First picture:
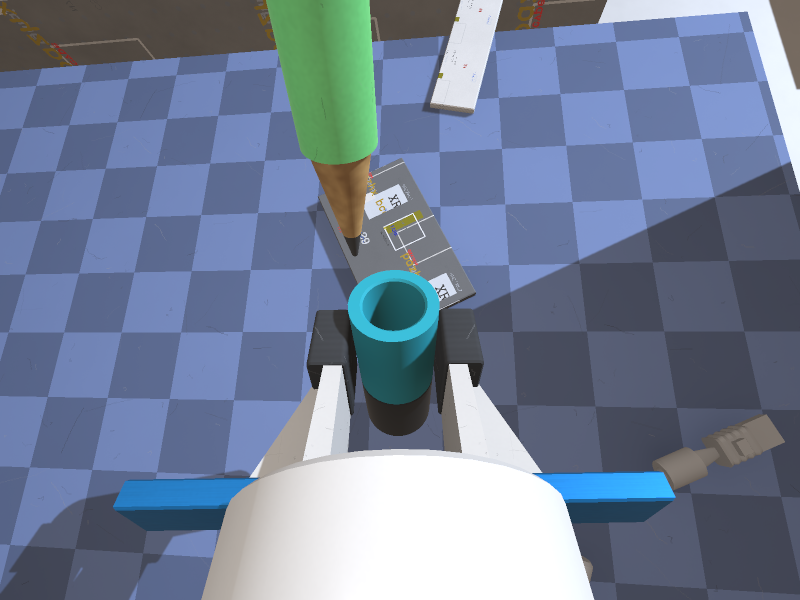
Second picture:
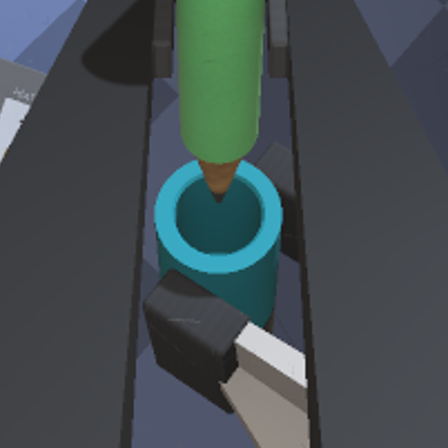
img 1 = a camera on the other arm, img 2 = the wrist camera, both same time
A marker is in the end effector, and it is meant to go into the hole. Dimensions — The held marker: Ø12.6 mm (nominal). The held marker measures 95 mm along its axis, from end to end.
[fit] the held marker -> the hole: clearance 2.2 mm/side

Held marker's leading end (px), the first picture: (355, 254)
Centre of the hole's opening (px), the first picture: (393, 303)
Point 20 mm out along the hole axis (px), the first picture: (391, 248)
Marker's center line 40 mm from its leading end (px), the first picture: (323, 35)
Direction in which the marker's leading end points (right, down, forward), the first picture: [0.01, 0.63, 0.78]
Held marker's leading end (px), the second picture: (218, 200)
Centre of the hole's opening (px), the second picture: (218, 213)
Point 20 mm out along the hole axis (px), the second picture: (218, 163)
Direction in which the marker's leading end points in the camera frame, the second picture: [-0.01, 0.63, 0.78]
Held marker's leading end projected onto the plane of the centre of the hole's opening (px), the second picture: (218, 258)
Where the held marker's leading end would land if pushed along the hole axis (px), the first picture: (364, 320)
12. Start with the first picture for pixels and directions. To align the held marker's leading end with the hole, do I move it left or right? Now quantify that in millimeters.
Right, 7.9 mm
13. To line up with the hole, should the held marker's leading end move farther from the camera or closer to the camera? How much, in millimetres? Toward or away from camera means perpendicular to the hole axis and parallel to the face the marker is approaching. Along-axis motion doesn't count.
Farther, 4.9 mm
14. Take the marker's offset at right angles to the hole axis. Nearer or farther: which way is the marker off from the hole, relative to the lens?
Nearer
